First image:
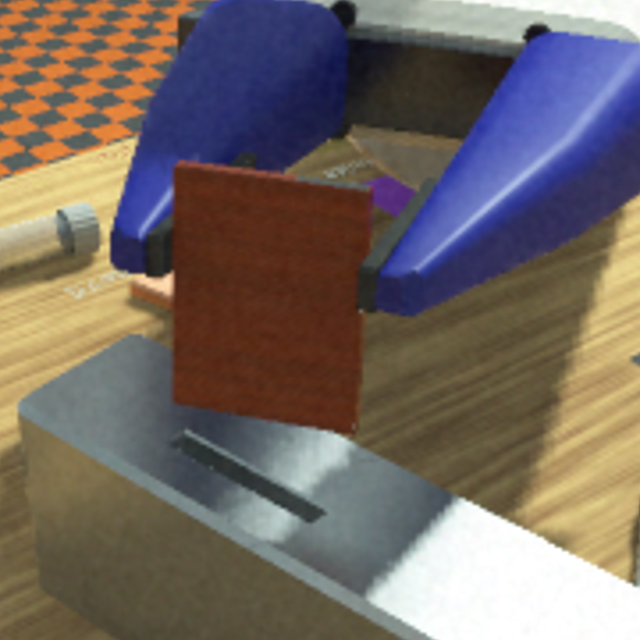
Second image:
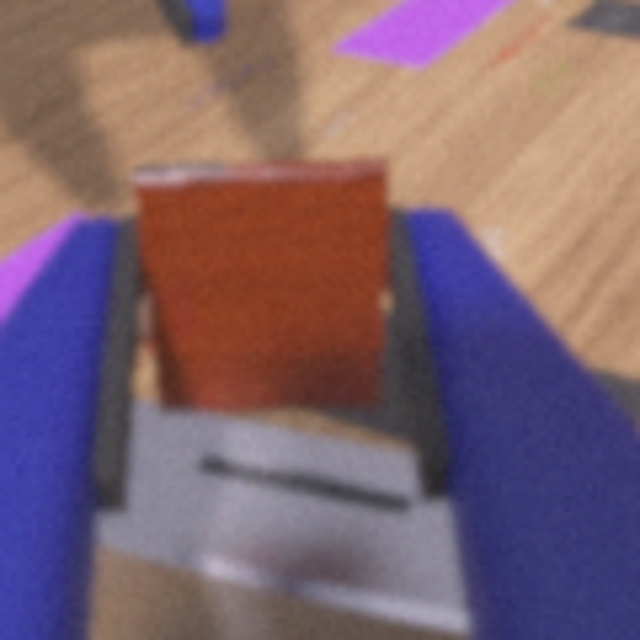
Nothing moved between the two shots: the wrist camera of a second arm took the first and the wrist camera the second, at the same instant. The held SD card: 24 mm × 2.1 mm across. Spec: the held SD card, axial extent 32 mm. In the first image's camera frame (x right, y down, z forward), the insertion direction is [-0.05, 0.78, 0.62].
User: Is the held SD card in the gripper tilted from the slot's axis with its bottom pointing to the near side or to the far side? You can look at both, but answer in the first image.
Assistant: near side
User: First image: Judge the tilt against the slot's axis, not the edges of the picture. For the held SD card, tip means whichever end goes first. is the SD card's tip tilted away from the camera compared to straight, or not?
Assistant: no
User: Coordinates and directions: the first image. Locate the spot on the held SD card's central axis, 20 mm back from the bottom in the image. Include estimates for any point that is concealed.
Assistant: (269, 269)
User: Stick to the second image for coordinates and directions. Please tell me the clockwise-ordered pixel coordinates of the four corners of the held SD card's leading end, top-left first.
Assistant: (160, 401), (378, 394), (380, 407), (159, 415)
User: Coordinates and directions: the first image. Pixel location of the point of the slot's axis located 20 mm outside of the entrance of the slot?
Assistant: (243, 347)
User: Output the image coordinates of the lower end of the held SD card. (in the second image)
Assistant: (269, 405)
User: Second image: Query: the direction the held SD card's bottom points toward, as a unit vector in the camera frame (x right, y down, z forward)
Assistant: [0.00, 0.87, 0.50]
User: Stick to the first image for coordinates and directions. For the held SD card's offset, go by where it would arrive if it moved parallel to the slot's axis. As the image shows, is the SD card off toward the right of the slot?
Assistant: Yes
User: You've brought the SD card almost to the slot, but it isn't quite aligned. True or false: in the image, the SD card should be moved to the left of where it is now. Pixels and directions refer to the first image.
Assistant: True
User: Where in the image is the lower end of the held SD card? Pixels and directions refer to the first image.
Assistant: (265, 416)
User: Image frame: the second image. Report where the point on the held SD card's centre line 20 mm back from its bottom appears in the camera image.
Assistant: (264, 265)
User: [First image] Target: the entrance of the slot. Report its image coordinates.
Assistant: (245, 474)
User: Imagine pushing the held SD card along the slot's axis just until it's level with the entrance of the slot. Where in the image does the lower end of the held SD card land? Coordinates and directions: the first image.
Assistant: (265, 482)
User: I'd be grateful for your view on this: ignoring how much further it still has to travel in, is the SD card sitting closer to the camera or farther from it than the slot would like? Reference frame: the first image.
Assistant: closer
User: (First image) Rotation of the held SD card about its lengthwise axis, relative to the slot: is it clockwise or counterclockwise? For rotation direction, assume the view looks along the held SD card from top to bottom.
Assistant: counterclockwise
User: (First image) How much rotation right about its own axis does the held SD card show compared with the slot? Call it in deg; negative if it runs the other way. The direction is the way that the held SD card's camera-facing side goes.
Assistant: 23
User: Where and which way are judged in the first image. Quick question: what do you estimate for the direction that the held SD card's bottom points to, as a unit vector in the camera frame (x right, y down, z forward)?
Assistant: [-0.06, 0.86, 0.50]
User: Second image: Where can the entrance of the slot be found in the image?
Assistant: (301, 481)
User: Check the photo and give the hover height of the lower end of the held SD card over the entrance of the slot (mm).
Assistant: 10.7 mm
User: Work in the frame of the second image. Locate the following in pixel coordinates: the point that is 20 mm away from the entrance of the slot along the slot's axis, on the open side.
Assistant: (293, 339)
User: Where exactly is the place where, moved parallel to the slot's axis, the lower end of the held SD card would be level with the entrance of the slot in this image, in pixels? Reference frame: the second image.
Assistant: (274, 478)
